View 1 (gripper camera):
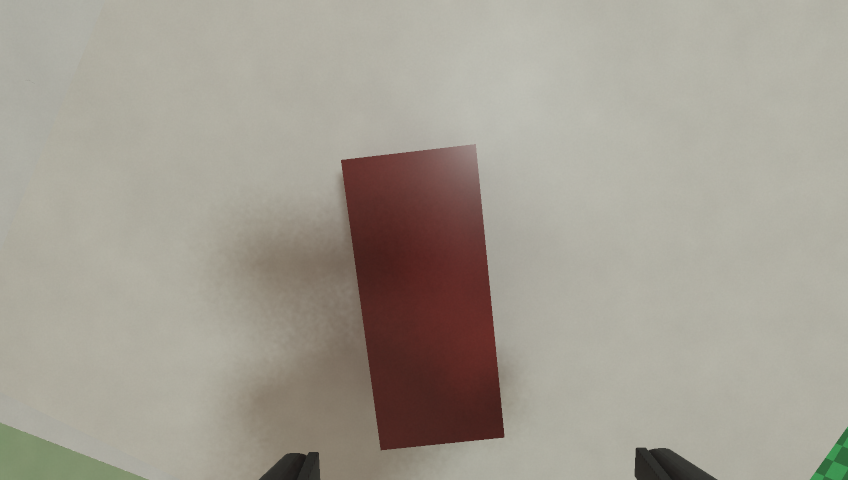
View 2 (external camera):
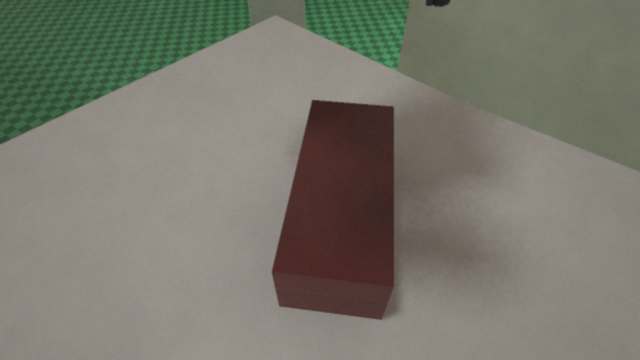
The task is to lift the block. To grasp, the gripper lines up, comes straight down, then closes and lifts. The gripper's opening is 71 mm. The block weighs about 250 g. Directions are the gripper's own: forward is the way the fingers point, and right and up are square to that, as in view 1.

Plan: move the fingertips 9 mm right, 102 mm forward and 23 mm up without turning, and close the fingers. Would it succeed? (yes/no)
no
